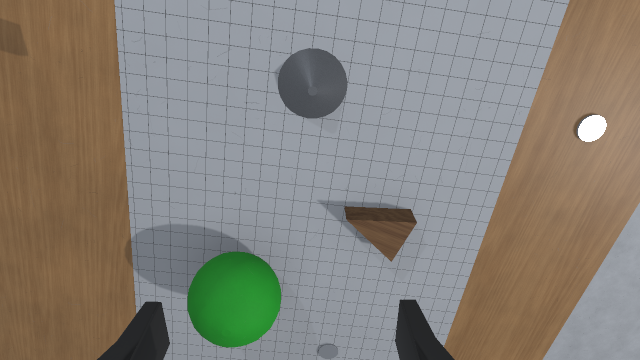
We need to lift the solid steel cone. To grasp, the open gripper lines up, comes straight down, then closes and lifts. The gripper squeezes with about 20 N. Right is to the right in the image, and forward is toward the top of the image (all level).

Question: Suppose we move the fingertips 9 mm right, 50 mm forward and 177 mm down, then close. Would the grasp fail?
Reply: Yes

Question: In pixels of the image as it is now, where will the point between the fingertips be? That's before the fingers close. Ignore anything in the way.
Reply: (310, 73)
